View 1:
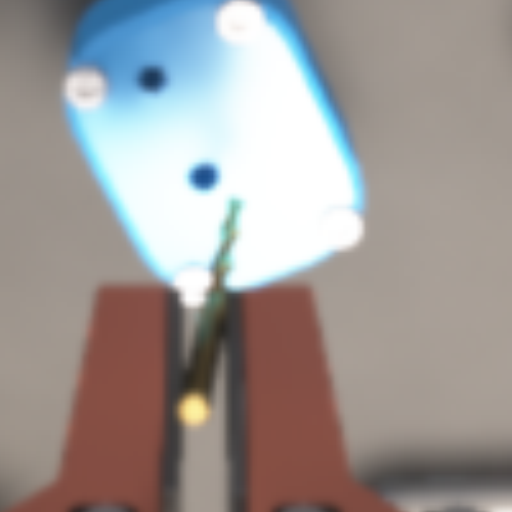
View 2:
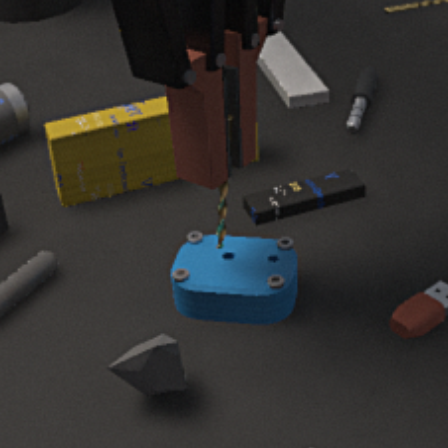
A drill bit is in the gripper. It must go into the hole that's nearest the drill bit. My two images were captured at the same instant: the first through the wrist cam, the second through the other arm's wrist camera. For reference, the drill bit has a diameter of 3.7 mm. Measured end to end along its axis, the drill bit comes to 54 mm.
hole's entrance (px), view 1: (203, 177)
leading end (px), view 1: (238, 201)
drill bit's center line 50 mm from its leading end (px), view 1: (196, 394)
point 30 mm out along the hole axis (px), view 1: (206, 286)
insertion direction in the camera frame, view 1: [-0.01, -0.51, 0.86]
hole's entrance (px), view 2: (228, 255)
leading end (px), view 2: (220, 247)
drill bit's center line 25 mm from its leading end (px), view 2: (223, 188)
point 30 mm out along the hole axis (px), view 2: (224, 189)
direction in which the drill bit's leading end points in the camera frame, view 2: [-0.11, 0.83, 0.54]
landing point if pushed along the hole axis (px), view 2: (221, 262)
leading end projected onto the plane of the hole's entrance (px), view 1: (236, 178)
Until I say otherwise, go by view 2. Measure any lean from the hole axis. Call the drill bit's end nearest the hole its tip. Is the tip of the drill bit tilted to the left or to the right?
The tip is tilted to the left.
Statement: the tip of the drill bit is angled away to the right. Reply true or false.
false
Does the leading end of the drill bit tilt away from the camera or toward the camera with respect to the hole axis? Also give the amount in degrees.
toward, 4.0 deg
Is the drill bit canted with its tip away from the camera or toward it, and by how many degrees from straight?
Tip toward the camera, 4.0°
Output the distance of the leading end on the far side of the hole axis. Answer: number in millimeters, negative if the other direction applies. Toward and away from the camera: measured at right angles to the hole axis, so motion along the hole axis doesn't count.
-3.6
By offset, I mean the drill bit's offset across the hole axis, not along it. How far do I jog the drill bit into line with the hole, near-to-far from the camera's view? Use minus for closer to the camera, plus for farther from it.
+3.6 mm
